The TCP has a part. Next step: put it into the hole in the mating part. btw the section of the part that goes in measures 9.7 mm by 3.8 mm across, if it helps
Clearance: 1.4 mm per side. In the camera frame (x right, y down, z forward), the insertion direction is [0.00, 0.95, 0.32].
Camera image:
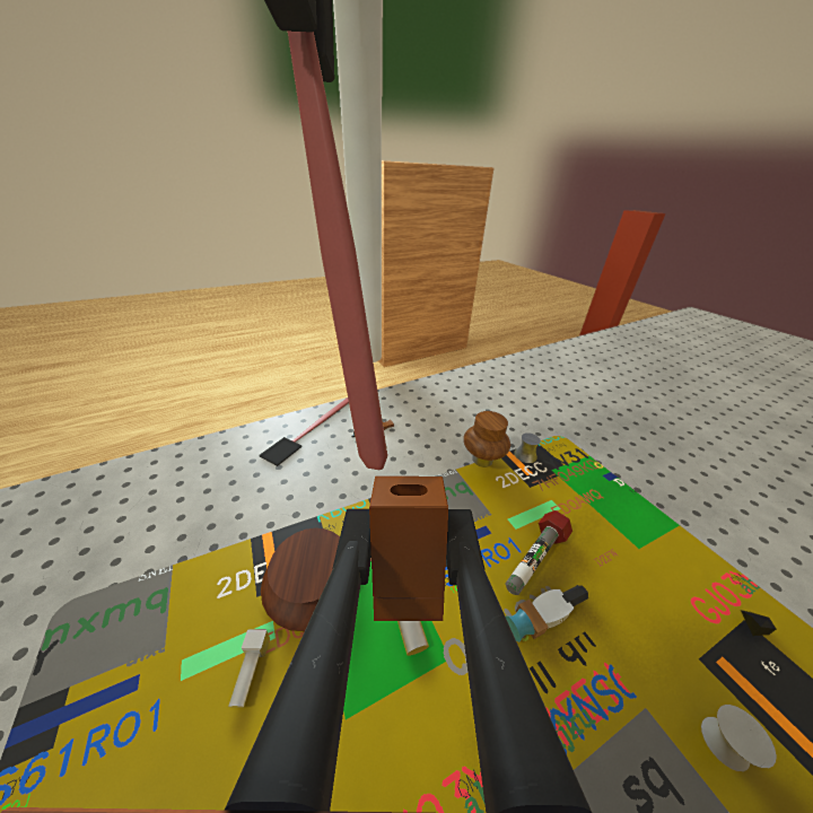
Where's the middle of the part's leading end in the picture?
(375, 467)

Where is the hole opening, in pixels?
(408, 489)

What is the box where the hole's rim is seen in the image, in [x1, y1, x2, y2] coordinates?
[390, 484, 427, 495]

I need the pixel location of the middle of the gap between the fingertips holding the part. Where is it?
(303, 43)

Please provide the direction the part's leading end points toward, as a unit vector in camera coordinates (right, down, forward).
[0.12, 0.94, 0.32]

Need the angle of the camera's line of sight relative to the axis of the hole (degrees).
57°

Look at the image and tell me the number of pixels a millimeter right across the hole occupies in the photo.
3.0

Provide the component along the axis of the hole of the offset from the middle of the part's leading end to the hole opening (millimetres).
12.0 mm

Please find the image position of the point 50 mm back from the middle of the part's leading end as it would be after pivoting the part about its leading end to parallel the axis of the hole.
(369, 290)

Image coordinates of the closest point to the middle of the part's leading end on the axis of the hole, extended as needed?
(408, 457)

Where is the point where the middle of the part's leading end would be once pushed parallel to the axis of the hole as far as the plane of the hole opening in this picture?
(376, 501)

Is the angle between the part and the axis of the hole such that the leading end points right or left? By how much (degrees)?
Right, 7°

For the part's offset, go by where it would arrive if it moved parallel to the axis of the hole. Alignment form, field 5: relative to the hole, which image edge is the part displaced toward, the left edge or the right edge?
Left edge

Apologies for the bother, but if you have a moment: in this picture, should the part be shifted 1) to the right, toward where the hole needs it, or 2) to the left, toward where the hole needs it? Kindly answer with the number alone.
1

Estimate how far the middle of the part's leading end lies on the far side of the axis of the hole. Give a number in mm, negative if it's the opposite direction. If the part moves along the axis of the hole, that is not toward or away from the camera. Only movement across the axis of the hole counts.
-6.1

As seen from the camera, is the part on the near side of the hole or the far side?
near

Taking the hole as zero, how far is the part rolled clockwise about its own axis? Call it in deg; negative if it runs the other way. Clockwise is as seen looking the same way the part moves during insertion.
28

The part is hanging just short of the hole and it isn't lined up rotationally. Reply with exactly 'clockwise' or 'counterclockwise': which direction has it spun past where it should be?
clockwise
